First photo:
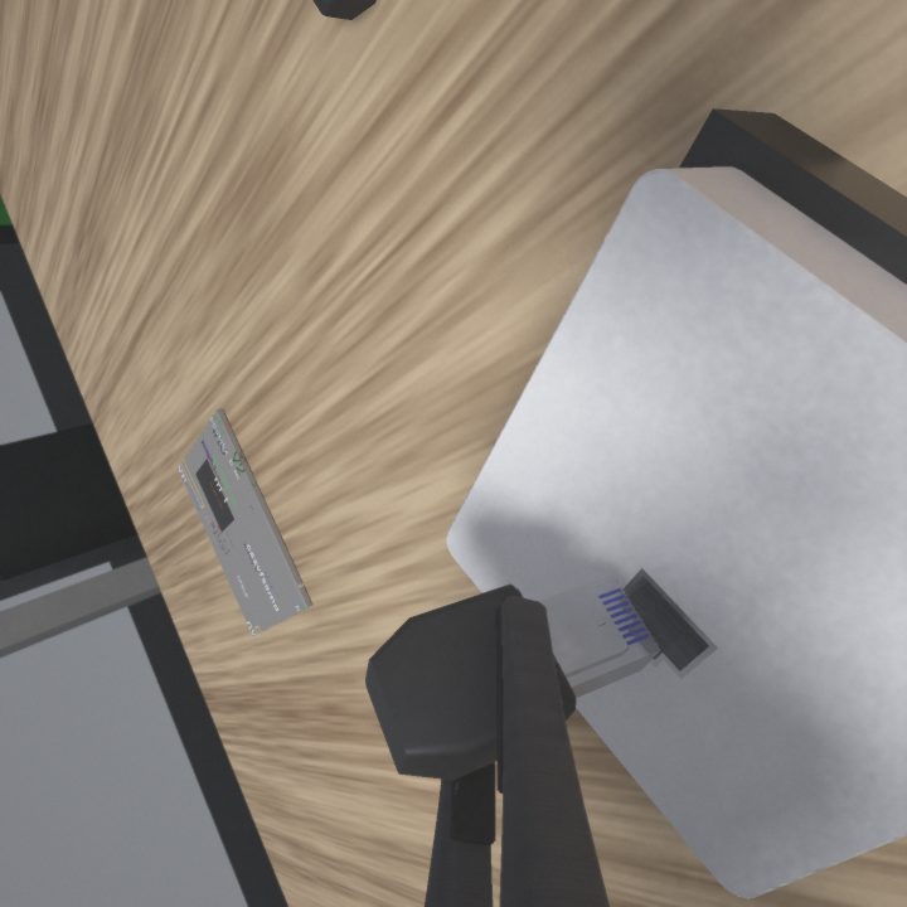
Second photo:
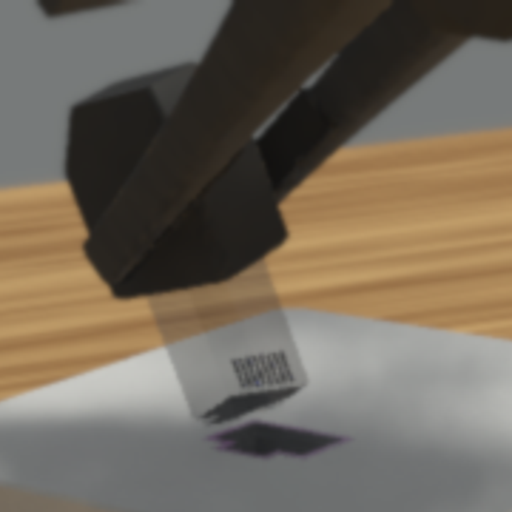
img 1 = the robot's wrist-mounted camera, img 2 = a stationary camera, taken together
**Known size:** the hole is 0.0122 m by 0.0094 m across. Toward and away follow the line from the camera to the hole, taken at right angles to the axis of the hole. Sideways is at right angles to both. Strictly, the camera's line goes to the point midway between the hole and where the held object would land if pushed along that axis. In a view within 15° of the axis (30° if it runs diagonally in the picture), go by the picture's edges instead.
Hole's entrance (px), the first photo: [661, 623]
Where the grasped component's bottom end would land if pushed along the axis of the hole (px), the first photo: [643, 610]
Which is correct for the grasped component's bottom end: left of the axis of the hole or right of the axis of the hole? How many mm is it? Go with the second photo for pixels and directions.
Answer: 2.7 mm left
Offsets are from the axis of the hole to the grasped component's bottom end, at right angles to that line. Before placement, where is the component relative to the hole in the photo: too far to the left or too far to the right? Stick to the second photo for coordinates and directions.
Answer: It's too far to the left.
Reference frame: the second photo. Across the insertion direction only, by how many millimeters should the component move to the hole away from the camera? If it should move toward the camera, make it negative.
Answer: -1.2 mm
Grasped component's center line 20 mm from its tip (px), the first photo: [500, 671]
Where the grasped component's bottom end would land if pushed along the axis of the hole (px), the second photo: [252, 436]
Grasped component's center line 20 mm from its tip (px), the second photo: [185, 226]
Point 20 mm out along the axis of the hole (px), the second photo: [272, 253]
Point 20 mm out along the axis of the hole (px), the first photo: [572, 695]
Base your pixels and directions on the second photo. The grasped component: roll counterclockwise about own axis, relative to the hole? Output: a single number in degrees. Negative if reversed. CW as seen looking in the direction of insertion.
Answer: 0
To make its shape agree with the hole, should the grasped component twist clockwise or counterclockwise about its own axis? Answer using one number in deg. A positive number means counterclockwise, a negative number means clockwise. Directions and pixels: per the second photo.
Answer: 0
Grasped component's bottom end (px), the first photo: [628, 621]
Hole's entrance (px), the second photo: [278, 438]
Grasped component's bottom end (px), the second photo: [251, 402]
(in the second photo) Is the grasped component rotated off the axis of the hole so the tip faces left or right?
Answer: Right
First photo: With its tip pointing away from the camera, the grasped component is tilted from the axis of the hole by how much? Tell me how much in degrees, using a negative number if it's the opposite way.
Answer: -12
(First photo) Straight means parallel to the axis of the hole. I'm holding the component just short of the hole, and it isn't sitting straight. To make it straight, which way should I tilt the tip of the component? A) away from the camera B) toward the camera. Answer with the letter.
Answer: A
